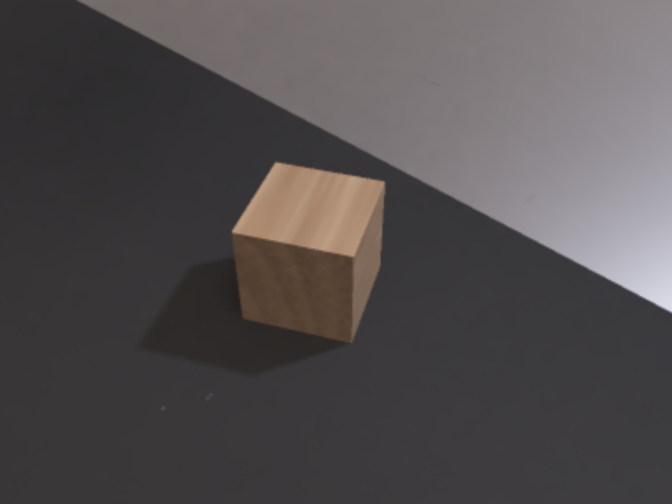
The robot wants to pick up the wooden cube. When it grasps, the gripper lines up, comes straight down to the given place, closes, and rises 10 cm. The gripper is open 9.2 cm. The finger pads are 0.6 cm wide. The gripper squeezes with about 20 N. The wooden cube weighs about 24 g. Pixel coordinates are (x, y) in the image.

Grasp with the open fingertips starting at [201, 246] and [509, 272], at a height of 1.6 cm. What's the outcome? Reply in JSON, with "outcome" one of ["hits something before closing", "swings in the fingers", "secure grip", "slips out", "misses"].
{"outcome": "secure grip"}
